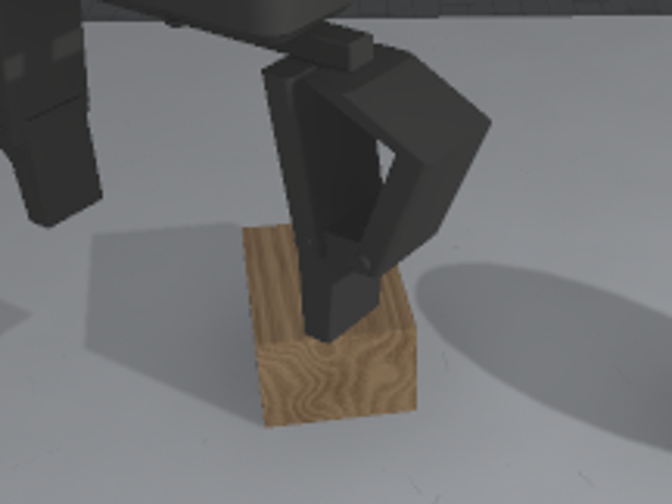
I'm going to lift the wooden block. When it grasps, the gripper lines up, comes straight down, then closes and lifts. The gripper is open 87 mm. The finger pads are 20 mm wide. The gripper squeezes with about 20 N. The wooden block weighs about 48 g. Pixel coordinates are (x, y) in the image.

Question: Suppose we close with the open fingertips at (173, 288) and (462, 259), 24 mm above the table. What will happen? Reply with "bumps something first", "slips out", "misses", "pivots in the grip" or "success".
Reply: success
